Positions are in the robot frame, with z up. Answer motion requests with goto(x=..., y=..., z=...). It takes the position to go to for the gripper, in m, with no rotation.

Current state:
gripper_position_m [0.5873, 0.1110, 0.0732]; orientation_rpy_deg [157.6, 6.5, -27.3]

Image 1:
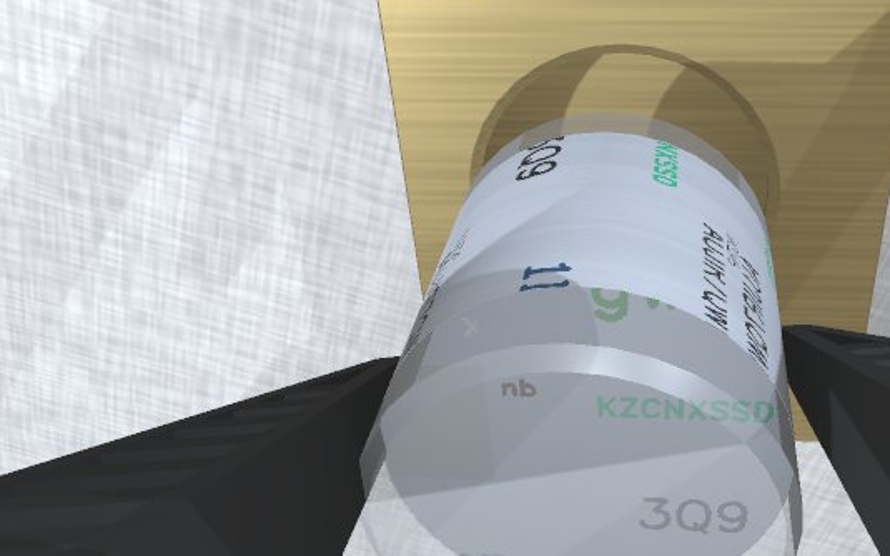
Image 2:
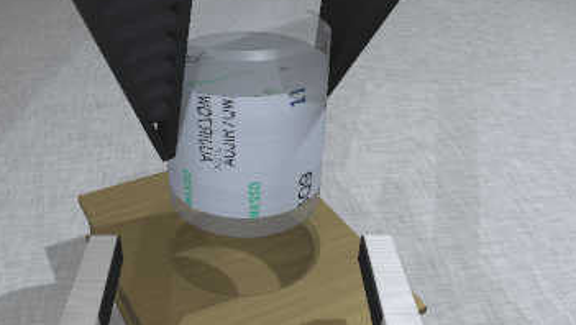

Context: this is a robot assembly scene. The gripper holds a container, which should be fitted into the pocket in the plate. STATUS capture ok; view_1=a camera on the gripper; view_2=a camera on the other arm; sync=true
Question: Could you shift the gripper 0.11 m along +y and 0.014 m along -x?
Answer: goto(x=0.5733, y=0.2210, z=0.0732)

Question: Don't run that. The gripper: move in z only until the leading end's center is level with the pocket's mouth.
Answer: goto(x=0.5873, y=0.1110, z=0.0524)
